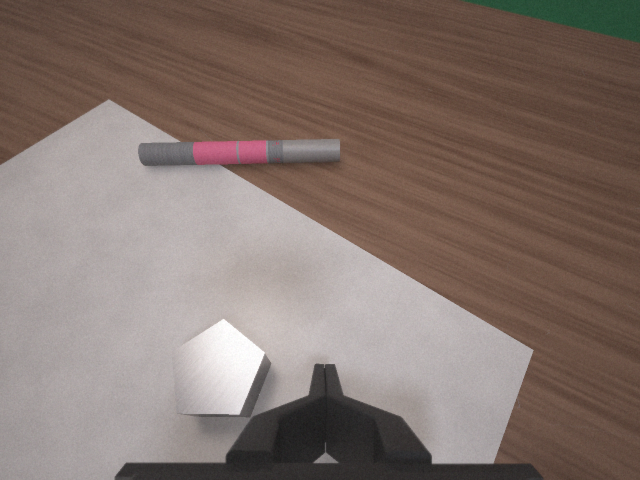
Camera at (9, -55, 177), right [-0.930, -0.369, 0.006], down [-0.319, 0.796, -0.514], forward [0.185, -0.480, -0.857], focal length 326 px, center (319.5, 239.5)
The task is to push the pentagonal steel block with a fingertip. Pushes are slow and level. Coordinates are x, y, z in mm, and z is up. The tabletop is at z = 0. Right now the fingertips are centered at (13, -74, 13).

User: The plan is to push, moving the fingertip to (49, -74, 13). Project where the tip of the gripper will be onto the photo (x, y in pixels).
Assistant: (256, 358)

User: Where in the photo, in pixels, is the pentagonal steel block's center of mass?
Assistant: (222, 372)

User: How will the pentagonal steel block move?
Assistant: It slides, and turns counterclockwise by about 15° (seen from above).
